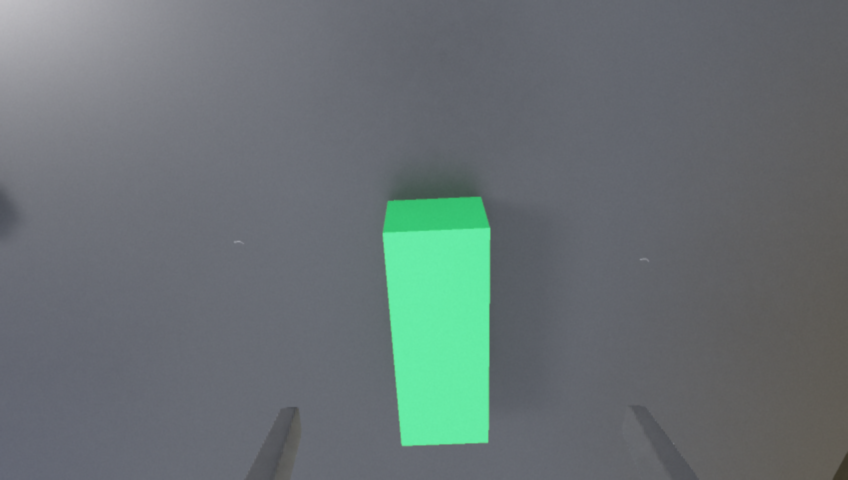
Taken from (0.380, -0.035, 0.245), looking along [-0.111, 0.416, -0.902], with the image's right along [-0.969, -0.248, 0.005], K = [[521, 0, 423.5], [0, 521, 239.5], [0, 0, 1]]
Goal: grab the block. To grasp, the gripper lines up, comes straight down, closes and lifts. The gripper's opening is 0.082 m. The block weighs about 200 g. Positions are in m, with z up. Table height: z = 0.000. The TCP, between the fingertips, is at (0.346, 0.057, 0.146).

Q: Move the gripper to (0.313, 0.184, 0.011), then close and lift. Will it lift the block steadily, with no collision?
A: No

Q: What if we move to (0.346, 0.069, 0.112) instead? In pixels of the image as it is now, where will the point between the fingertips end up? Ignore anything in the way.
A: (444, 366)

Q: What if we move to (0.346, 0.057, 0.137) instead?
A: (460, 394)

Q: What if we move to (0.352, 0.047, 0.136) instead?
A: (449, 357)

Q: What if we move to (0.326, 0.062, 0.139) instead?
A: (526, 428)
